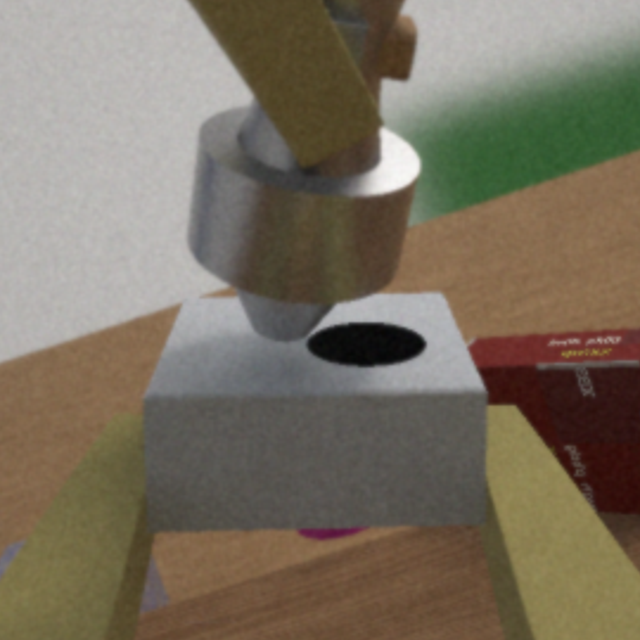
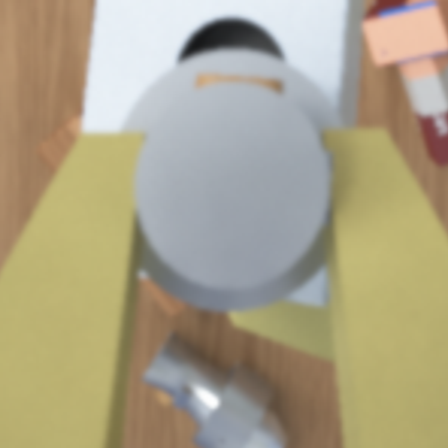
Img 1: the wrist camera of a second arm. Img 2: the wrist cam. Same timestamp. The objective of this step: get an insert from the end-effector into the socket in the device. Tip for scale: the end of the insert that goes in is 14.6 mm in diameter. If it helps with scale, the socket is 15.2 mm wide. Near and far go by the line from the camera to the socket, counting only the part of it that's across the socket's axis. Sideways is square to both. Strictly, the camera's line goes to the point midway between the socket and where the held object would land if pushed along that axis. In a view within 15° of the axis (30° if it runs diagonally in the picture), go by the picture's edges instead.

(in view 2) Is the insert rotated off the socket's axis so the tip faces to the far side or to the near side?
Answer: Far side

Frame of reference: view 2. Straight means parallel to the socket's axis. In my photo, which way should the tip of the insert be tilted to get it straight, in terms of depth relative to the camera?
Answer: Toward the camera

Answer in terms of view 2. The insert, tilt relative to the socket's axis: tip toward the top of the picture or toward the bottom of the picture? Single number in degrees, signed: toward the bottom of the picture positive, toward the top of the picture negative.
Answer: 0.9

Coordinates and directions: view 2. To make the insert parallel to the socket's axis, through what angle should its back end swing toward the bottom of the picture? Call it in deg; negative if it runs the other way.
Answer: 0.9
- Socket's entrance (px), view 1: (366, 343)
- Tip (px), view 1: (280, 323)
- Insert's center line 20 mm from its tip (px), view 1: (304, 177)
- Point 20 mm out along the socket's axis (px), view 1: (364, 187)
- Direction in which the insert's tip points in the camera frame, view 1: [-0.16, 0.93, 0.33]
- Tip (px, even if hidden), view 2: (232, 171)
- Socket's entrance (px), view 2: (231, 77)
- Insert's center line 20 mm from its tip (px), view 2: (232, 175)
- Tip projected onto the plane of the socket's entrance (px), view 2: (239, 166)
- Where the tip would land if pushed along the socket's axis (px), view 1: (281, 351)

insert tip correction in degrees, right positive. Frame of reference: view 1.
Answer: 9.6

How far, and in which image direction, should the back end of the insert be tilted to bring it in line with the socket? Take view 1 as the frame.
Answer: 9.6° to the left
